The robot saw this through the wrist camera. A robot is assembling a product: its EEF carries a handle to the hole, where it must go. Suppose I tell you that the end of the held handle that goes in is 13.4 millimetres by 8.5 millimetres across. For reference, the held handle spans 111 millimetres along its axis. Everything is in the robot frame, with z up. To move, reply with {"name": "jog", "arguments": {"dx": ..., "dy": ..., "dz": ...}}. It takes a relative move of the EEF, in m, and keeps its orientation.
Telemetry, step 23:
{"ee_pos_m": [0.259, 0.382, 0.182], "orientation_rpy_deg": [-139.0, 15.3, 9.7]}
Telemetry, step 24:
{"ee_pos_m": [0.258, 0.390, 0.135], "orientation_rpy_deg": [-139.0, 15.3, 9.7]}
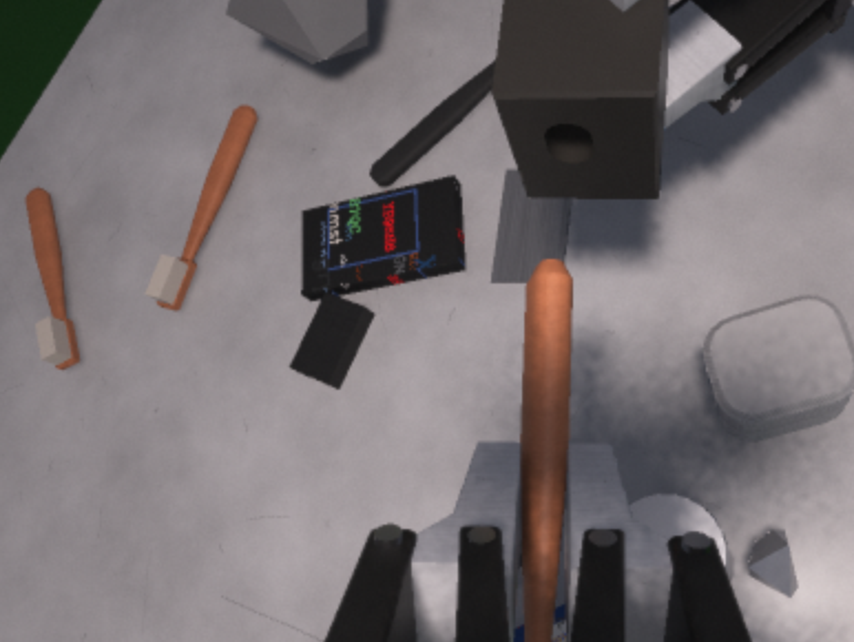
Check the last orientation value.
[-139.0, 15.3, 9.7]
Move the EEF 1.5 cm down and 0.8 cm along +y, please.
{"name": "jog", "arguments": {"dx": 0.000, "dy": 0.008, "dz": -0.015}}
